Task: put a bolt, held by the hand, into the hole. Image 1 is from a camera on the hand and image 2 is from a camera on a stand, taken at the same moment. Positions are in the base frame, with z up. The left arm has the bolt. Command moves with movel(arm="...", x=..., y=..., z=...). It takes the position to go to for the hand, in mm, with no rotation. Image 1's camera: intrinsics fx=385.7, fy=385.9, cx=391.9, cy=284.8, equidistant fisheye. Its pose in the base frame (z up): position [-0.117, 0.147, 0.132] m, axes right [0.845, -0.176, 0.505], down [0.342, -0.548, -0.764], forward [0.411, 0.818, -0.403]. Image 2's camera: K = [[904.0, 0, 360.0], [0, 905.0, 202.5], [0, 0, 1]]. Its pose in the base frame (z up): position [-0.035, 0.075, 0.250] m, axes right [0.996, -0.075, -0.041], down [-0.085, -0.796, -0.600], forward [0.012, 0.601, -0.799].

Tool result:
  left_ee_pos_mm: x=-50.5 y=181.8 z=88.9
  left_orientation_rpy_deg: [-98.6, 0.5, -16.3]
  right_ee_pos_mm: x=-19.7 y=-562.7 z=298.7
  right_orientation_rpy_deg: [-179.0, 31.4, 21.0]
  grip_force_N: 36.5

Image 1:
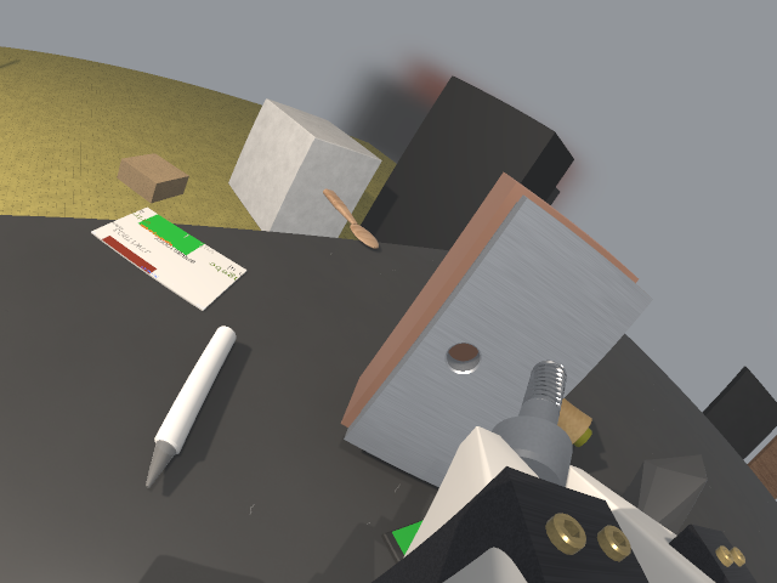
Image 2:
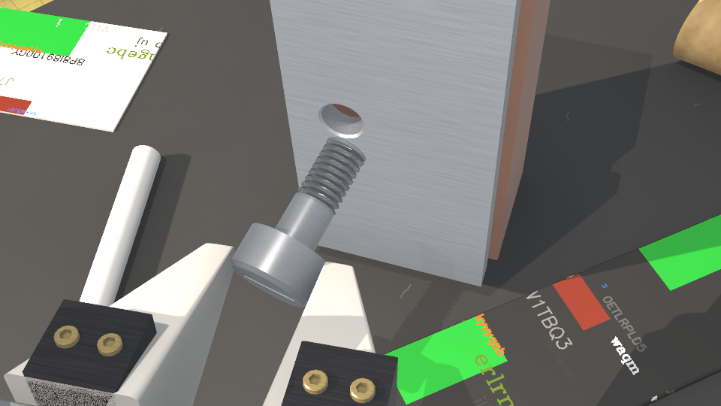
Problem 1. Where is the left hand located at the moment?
x=-50.5 y=181.8 z=88.9
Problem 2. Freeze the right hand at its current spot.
movel(arm="right", x=-19.7, y=-562.7, z=298.7)
